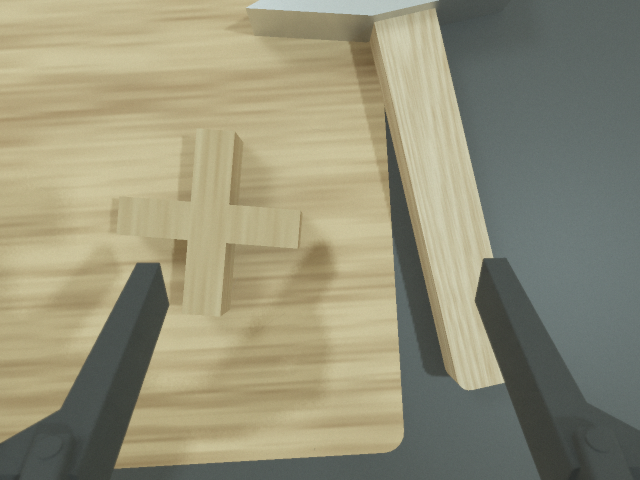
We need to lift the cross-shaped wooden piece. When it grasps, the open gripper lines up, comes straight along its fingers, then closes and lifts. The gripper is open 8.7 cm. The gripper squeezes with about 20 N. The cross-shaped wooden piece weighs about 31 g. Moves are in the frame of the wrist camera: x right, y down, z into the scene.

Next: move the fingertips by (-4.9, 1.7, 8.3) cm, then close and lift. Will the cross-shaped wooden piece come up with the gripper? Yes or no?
Yes

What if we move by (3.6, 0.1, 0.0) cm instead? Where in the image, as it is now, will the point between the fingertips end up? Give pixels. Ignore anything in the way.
(450, 286)

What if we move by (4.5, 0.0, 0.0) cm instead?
(483, 282)

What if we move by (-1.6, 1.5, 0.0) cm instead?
(262, 337)

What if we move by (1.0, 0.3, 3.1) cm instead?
(352, 283)

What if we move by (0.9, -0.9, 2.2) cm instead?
(350, 248)

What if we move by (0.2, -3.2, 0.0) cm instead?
(329, 168)

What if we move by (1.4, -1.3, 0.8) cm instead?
(367, 236)

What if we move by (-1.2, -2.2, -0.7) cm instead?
(276, 203)
